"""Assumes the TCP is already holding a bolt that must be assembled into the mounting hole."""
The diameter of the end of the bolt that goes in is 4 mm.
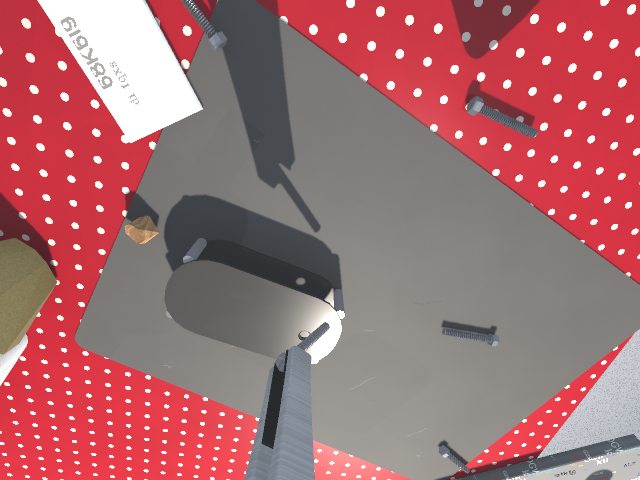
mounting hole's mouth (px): [304, 335]
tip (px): [326, 325]
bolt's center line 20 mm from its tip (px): [301, 348]
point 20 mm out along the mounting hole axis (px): [302, 366]
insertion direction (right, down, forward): [-0.02, -0.42, 0.91]
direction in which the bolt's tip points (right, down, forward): [0.51, -0.24, 0.83]
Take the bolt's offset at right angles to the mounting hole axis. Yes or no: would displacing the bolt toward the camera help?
No
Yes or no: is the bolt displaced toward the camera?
Yes
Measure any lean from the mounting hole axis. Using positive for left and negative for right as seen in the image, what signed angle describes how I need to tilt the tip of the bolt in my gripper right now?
32°
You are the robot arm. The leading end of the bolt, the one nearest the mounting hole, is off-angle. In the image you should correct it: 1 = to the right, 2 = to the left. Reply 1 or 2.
2
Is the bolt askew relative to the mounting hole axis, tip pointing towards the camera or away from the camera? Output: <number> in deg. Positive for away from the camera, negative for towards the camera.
8
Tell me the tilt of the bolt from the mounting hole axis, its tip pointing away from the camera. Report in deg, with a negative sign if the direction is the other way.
8
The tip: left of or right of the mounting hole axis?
right
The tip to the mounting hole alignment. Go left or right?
left
